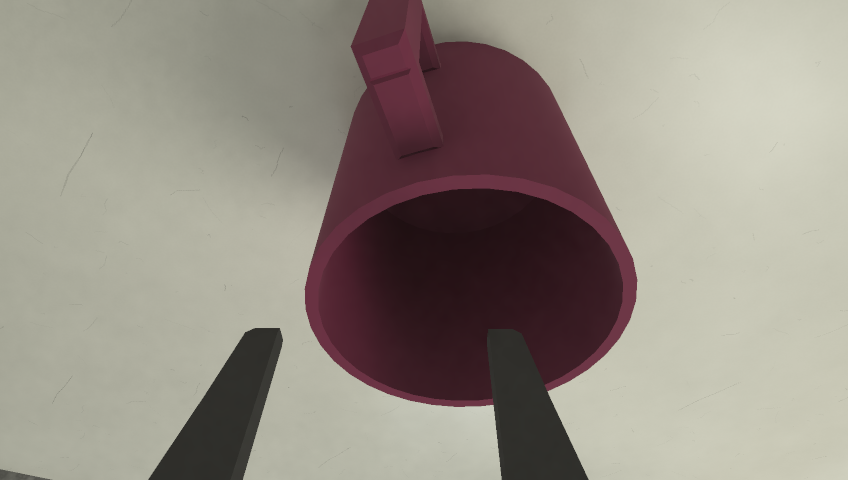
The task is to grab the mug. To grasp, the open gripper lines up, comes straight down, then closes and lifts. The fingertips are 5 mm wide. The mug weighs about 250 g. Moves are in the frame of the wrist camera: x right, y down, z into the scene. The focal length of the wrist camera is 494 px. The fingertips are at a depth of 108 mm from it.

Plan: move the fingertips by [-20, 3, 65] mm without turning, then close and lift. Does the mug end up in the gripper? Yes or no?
Yes

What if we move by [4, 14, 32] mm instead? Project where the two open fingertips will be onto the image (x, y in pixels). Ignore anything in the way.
[329, 362] and [487, 363]
